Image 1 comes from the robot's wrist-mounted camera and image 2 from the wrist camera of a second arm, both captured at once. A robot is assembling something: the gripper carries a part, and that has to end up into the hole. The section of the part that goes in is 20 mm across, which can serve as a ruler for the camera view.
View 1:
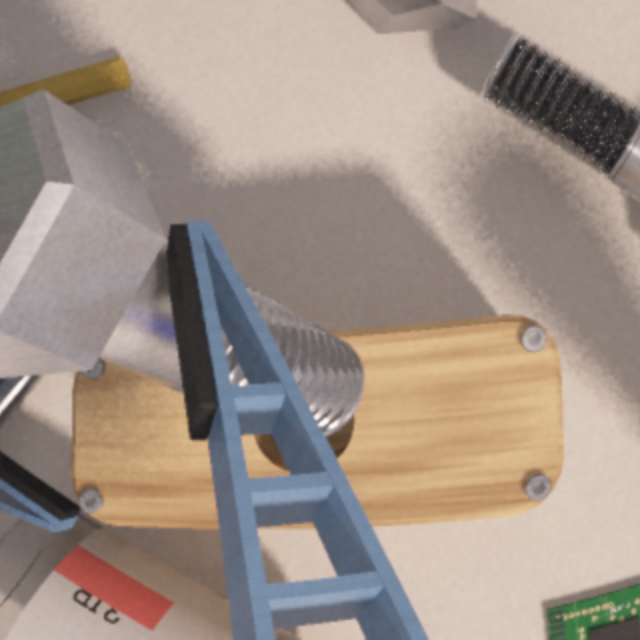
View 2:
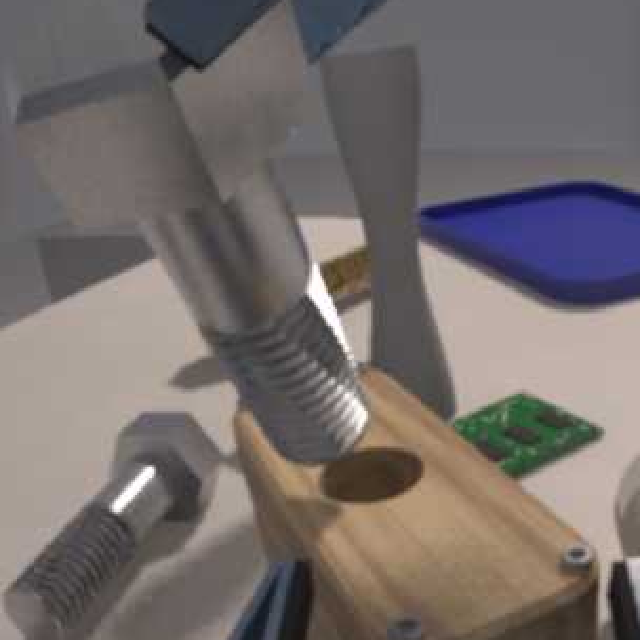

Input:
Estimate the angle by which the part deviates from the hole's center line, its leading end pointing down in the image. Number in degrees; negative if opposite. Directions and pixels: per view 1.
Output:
+16
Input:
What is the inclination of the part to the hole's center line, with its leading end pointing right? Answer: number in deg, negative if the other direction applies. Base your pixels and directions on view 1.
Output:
+24
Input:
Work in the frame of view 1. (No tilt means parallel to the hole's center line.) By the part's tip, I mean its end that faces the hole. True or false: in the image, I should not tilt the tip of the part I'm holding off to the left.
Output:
False
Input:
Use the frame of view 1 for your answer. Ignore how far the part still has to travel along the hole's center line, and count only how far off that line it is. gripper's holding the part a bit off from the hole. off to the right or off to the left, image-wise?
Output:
to the right
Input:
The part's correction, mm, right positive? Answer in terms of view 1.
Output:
-5 mm
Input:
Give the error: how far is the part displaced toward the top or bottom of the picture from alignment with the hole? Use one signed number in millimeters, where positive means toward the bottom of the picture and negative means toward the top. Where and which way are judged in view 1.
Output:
-7 mm
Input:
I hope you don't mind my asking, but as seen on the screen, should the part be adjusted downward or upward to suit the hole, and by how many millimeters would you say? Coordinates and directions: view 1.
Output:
Downward, 7 mm
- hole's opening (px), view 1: [303, 422]
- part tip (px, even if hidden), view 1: [320, 388]
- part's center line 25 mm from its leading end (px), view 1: [243, 352]
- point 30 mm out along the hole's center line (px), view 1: [281, 432]
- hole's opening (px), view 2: [370, 474]
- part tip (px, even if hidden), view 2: [319, 422]
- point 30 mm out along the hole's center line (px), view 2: [345, 324]
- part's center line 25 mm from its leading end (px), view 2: [277, 338]
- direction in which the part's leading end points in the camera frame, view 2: [0.13, 0.53, 0.84]
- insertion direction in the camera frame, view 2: [0.09, 0.88, 0.46]
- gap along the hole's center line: 11 mm
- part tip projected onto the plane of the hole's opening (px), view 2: [329, 474]
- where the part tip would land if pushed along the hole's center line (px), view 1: [326, 387]
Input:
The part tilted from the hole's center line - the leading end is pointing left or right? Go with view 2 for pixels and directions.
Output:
right
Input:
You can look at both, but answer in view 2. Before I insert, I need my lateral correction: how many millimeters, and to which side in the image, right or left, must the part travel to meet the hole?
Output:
8 mm, right
